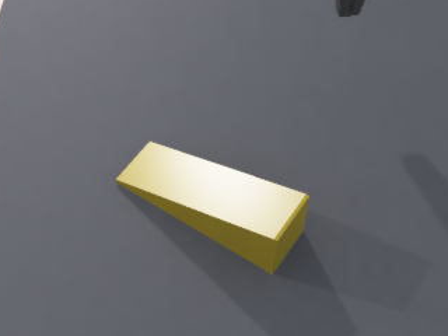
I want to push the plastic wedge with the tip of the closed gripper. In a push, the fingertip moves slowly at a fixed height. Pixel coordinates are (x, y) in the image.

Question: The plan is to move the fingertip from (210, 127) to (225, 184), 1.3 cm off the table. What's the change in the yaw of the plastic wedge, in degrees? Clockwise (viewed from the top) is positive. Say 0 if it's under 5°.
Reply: -15
